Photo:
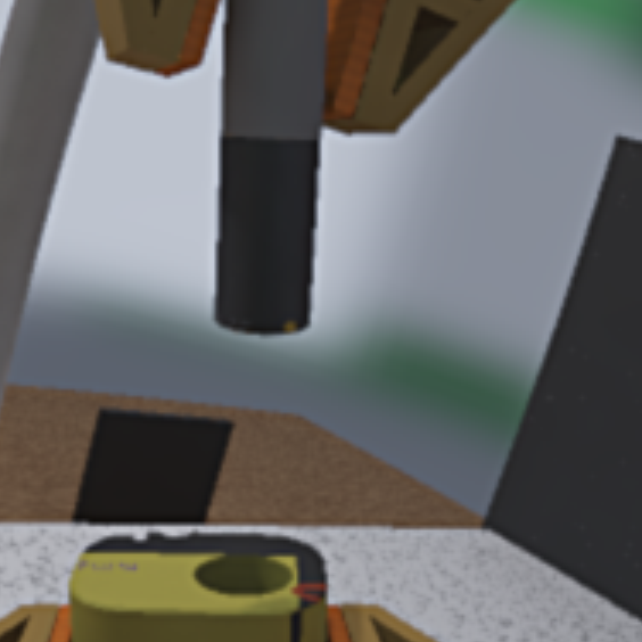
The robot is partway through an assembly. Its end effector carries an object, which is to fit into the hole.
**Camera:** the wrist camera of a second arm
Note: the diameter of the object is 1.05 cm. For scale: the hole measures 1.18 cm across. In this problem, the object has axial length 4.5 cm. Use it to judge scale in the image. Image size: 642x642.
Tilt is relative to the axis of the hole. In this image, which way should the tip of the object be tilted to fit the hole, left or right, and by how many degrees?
Right, 2 degrees

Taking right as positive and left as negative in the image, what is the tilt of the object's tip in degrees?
-2°

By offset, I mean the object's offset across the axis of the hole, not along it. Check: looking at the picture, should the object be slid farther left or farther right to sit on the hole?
Farther left

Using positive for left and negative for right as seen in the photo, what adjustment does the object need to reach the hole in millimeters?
+1.6 mm

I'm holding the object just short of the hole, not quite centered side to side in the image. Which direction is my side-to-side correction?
Leftward.

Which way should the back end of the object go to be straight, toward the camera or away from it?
Away from the camera, by 4°.
